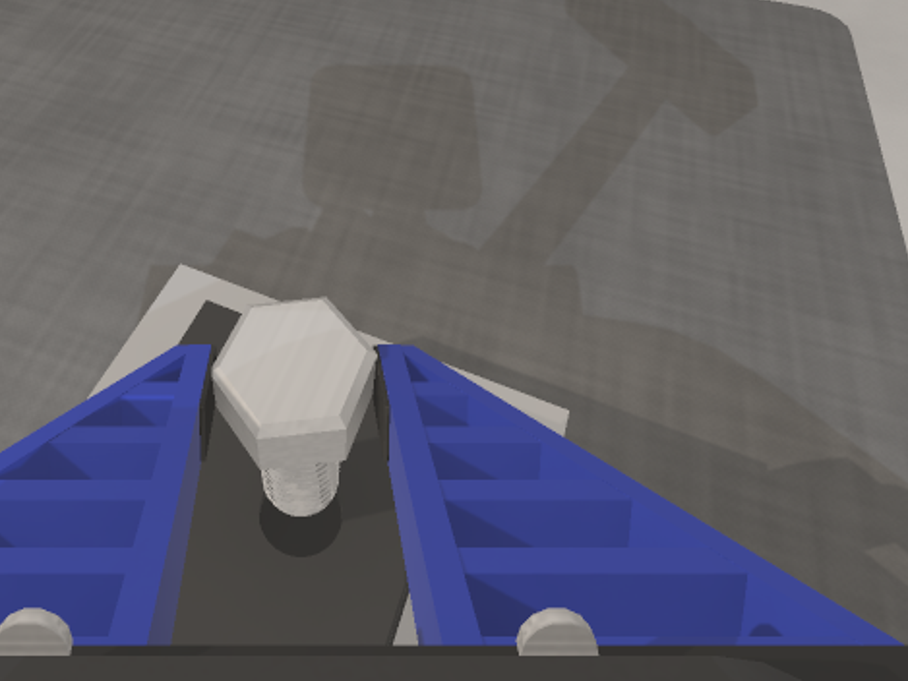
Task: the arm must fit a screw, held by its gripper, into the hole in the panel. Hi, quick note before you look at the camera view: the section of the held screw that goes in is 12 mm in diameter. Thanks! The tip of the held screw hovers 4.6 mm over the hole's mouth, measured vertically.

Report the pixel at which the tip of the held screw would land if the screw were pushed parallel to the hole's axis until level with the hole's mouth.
(300, 492)

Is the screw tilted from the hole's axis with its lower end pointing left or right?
right

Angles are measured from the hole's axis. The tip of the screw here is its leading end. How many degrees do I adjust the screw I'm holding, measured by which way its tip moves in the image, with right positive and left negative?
-1.8°

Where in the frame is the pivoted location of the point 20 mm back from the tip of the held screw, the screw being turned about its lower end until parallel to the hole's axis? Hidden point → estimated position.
(301, 412)

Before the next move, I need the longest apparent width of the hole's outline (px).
86

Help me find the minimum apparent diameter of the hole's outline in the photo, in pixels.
83

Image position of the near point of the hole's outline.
(300, 557)

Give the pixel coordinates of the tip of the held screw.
(301, 478)

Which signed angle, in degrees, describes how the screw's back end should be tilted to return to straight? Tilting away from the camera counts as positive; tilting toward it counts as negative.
+2.3°

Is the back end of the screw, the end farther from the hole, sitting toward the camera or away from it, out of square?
Toward the camera

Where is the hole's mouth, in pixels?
(300, 512)

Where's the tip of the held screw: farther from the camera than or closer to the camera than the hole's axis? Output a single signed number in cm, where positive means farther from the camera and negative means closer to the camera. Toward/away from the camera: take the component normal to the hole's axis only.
0.31

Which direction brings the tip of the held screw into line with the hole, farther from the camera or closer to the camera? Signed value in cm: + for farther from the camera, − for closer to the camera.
-0.31

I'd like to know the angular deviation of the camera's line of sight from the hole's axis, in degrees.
23.2

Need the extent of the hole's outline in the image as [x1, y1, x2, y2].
[258, 471, 342, 557]

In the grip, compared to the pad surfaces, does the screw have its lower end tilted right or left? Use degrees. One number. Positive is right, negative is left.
1.9

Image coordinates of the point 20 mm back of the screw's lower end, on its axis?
(297, 418)

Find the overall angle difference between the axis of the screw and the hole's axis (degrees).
3.0
